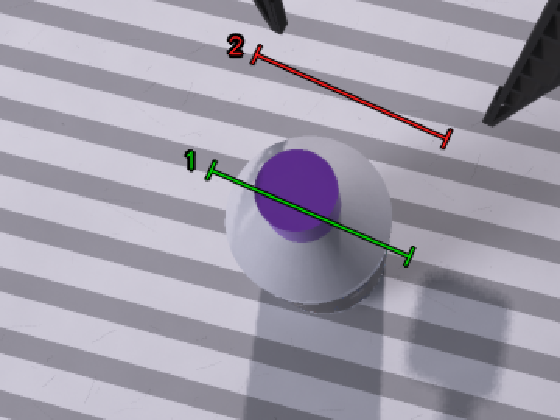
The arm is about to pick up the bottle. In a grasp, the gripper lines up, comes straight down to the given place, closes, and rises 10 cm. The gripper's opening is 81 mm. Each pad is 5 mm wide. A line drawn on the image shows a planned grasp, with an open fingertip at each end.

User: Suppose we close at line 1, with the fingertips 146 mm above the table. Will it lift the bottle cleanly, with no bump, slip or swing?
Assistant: Yes
